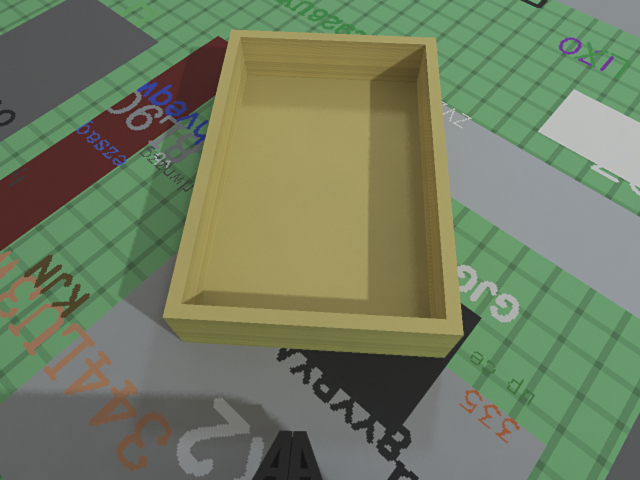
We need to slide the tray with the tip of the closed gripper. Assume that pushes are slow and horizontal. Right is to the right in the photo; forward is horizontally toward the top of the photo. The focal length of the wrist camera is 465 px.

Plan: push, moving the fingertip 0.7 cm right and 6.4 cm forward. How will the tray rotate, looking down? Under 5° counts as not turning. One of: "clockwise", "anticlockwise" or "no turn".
no turn

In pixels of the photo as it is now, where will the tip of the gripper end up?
[321, 230]

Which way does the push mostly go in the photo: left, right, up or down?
up

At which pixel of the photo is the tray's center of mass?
[323, 179]

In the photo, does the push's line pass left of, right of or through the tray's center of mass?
Through it
